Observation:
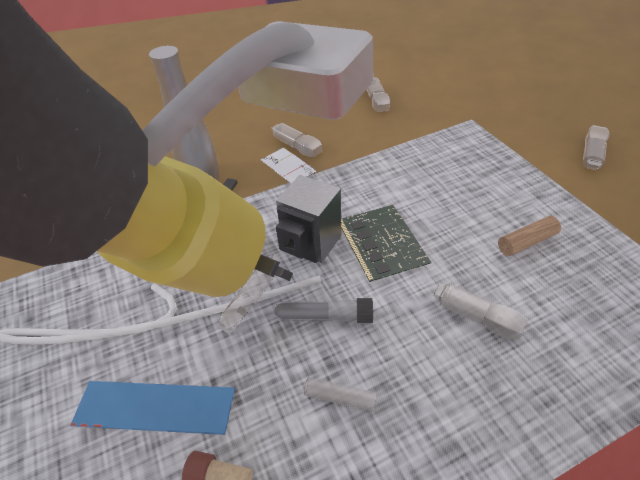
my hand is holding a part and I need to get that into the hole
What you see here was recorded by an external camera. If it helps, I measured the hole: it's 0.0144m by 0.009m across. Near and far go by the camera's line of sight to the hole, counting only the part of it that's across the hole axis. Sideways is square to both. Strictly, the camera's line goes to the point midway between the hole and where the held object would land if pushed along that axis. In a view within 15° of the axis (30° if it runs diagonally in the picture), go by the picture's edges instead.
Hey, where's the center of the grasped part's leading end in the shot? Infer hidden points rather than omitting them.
[276, 258]
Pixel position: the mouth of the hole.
[288, 243]
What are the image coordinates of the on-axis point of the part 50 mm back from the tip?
[239, 307]
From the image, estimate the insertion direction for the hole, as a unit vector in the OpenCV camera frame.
[0.50, -0.65, 0.57]
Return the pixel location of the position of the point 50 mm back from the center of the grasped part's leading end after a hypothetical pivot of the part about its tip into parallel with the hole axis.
[238, 304]
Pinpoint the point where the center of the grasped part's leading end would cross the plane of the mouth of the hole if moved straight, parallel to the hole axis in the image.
[289, 242]
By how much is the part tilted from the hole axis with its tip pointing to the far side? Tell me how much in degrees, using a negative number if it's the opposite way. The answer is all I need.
-4.7
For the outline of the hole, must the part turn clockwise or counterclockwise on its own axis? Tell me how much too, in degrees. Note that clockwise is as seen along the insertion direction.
Can't tell exactly from this view: somewhere between 7.0° counterclockwise and 36.0° counterclockwise. I'd look again from closer, or from another side.
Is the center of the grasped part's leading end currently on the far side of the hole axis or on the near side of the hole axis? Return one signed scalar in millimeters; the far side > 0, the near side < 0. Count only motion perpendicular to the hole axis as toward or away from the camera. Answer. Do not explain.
0
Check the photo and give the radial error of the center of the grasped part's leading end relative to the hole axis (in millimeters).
0 mm
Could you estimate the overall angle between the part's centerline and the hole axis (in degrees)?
5.1°
